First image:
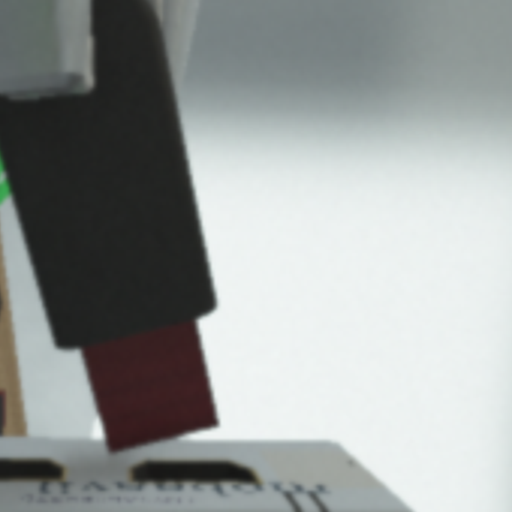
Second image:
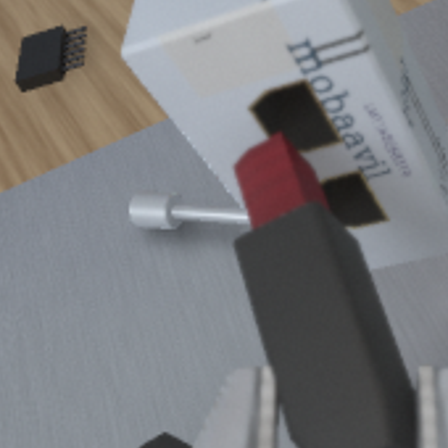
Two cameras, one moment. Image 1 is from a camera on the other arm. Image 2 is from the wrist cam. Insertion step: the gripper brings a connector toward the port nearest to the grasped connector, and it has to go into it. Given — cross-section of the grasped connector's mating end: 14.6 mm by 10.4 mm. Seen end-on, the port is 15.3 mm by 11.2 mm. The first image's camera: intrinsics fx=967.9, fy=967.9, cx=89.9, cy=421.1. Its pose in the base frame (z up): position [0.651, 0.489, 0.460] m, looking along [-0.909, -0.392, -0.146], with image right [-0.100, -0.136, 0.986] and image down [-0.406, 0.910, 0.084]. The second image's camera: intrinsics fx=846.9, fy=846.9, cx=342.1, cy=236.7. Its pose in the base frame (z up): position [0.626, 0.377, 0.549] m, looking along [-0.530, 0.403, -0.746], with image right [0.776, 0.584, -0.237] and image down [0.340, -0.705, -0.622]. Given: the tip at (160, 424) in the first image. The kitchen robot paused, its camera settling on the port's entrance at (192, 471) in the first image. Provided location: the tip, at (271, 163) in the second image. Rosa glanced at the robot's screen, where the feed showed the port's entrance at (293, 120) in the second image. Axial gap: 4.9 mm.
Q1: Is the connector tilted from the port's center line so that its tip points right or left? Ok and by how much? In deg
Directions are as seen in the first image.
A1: Right, 13 degrees

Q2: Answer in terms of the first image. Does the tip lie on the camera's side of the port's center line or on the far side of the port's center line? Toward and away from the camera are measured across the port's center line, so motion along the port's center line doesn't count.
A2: Far side

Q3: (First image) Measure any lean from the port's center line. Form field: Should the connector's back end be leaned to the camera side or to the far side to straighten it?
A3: The back end should be leaned 16° to the far side.

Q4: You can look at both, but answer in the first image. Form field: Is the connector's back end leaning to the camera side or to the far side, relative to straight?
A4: The back end leans 16° to the camera side.

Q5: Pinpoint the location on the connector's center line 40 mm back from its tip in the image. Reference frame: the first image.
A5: (85, 118)

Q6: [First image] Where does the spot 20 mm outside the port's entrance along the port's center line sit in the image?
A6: (196, 312)

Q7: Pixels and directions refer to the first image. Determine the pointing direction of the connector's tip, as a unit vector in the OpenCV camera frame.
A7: [0.25, 0.87, 0.42]

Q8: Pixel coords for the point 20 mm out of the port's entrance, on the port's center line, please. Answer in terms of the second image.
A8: (286, 212)

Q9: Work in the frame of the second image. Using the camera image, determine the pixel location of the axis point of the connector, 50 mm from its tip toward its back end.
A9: (363, 436)

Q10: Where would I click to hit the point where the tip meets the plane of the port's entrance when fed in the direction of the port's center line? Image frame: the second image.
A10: (273, 142)

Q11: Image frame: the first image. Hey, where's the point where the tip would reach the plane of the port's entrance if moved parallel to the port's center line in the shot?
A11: (159, 460)
